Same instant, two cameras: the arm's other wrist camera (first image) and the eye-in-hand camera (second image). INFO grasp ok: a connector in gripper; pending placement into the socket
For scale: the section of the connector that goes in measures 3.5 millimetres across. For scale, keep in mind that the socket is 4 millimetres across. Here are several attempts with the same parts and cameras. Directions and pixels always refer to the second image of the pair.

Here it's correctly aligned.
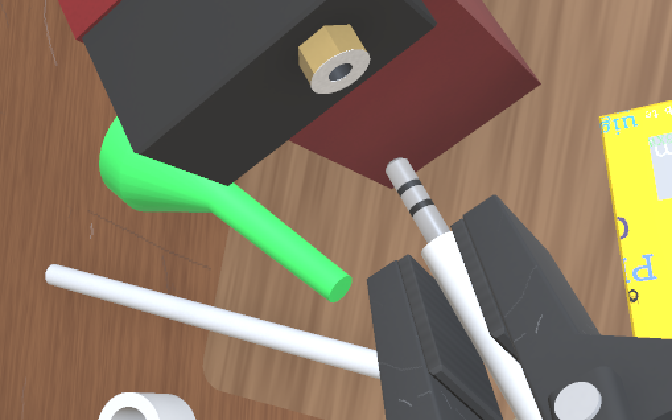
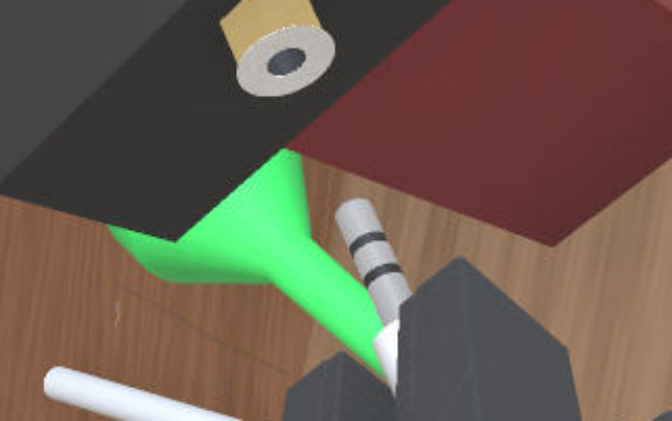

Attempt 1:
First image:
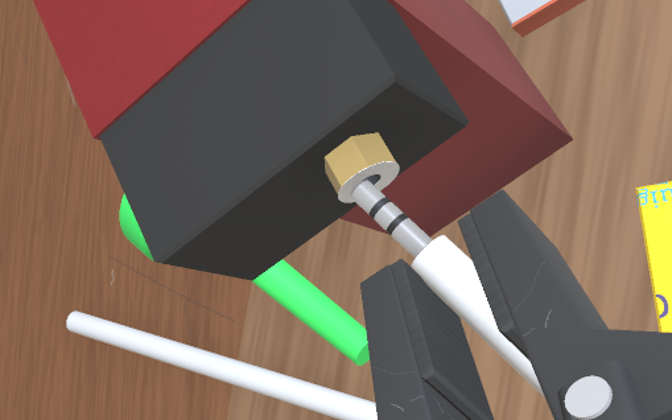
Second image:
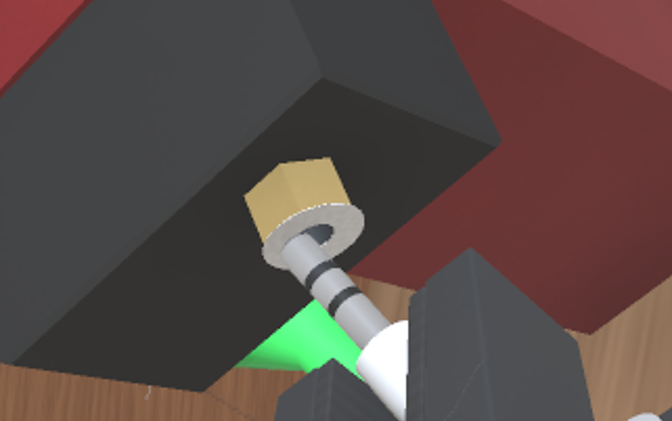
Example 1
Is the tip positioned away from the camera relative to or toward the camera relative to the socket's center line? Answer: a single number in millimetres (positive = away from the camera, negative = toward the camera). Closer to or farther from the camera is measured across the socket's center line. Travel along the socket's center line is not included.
-1.0
